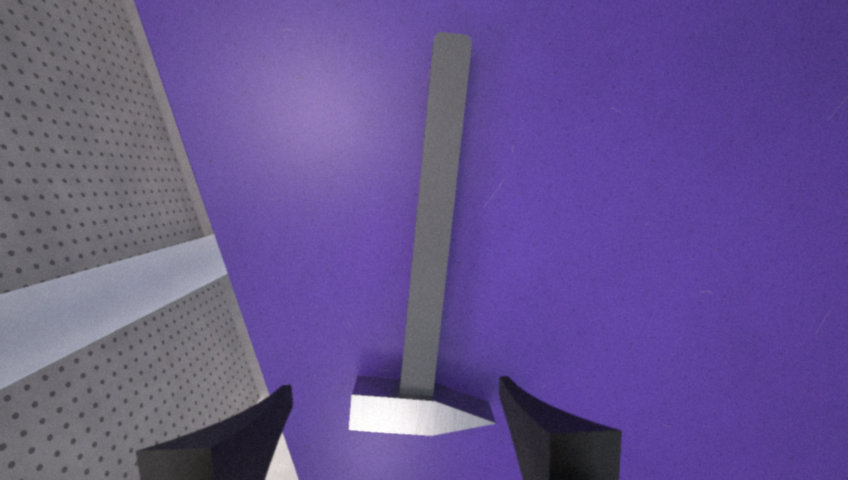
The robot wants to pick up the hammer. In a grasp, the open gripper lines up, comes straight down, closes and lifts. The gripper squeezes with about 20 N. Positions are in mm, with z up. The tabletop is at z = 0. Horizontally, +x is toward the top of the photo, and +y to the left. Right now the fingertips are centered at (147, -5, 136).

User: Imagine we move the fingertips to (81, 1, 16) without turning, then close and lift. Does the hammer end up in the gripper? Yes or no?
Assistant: Yes

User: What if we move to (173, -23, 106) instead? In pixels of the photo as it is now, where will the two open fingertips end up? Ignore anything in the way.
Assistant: (349, 303) and (526, 297)

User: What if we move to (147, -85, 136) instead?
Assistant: (496, 392) and (698, 384)
